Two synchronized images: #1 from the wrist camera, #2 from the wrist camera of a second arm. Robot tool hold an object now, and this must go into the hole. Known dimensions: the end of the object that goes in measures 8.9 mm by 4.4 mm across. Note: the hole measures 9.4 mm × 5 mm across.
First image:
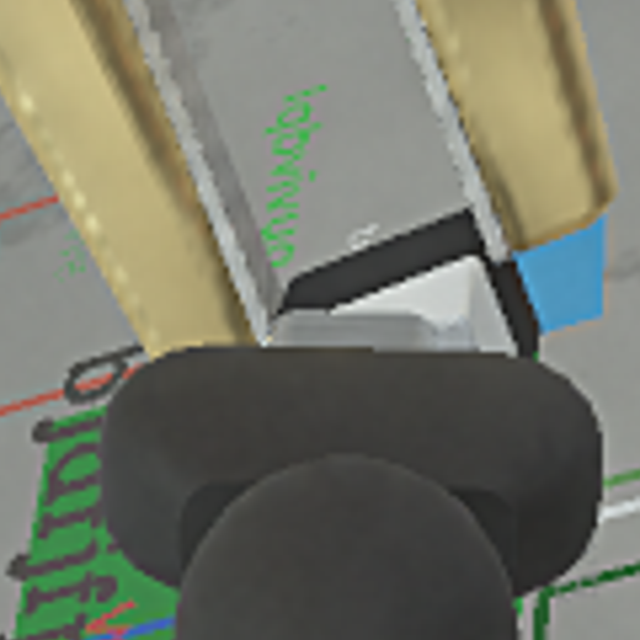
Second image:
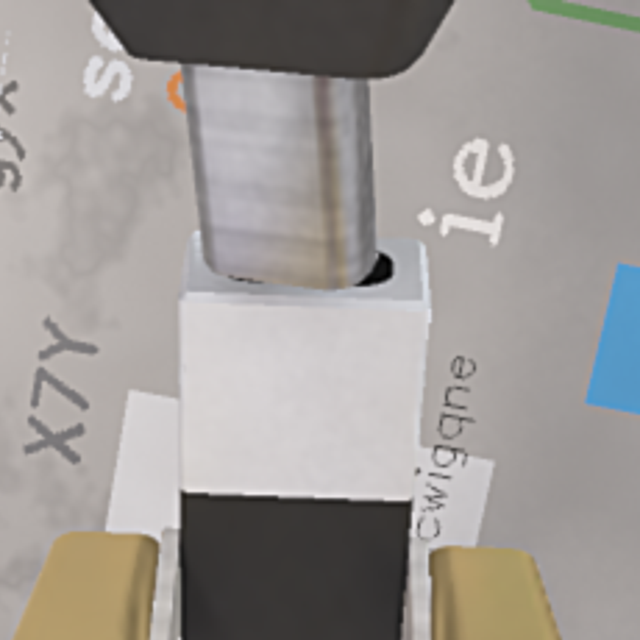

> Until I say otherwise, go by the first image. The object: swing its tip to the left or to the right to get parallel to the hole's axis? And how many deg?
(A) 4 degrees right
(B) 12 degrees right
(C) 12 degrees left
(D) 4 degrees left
A

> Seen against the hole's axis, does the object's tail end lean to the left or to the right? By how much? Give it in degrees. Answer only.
right, 4 degrees

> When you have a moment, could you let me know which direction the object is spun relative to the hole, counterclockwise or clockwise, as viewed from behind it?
Clockwise

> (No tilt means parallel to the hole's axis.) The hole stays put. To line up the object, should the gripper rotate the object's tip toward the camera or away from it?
Rotate the tip 5° toward the camera.

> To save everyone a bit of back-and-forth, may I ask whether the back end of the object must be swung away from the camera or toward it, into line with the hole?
Away

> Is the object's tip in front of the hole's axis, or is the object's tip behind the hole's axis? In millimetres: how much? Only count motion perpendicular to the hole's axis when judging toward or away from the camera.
in front, 4 mm

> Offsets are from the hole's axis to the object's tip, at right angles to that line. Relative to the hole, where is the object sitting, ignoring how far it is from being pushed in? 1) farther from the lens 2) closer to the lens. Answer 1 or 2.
2
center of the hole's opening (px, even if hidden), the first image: [379, 431]
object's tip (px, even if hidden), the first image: [353, 352]
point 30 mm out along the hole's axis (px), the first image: [322, 632]
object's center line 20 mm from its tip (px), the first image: [350, 444]
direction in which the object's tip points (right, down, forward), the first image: [0.01, -0.42, 0.91]
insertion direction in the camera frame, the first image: [0.10, -0.48, 0.87]
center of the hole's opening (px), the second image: [305, 264]
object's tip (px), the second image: [290, 264]
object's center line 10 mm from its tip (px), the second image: [273, 66]
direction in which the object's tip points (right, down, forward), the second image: [0.08, 0.75, 0.65]
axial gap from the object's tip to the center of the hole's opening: 2 mm
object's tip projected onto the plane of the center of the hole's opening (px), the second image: [289, 304]
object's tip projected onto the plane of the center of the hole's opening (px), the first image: [357, 340]

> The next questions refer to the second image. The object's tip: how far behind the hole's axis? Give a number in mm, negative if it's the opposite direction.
-5
